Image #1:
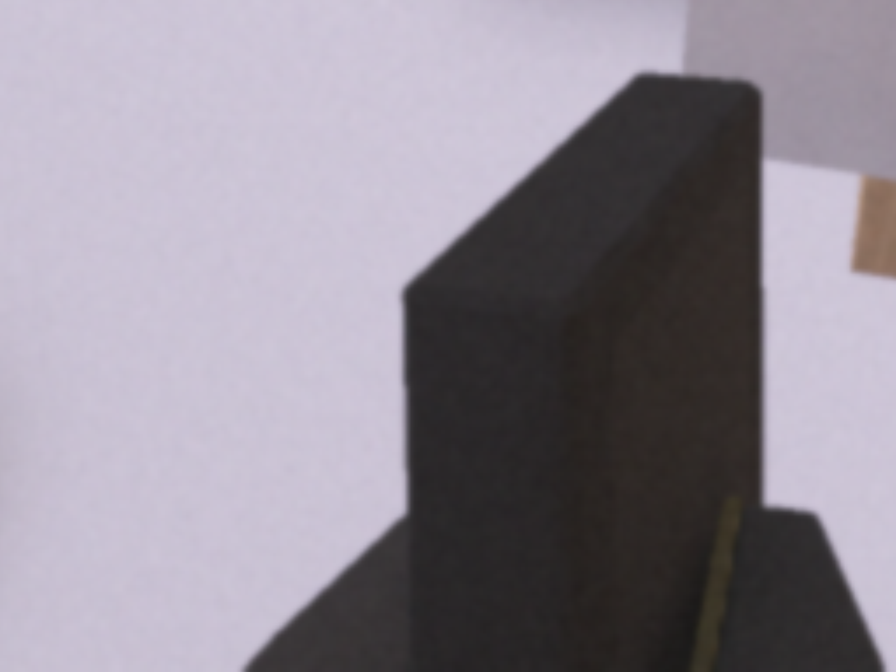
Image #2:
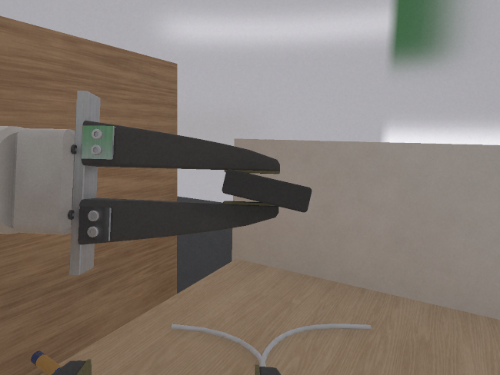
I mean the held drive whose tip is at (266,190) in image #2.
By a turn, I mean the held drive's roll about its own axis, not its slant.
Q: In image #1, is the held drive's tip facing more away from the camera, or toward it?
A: toward
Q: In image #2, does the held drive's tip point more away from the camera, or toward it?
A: toward
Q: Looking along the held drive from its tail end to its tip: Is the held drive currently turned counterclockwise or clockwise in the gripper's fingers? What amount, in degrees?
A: counterclockwise, 11°
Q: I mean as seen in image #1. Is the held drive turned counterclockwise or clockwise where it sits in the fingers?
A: clockwise
